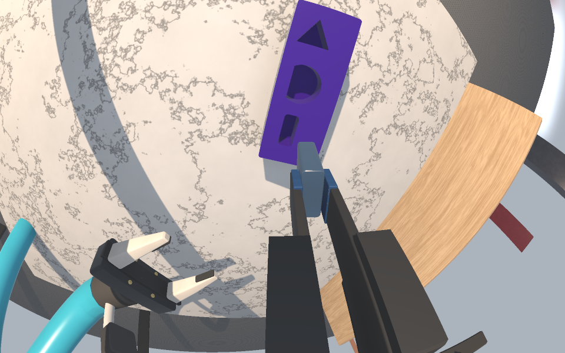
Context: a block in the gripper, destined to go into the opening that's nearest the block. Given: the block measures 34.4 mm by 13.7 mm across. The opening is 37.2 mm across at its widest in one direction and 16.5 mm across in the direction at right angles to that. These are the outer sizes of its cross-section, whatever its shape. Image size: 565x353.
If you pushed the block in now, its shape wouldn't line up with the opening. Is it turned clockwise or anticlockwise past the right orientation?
It's turned anticlockwise past it.
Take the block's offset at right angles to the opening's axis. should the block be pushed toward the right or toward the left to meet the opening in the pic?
toward the left
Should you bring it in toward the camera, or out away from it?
In toward the camera
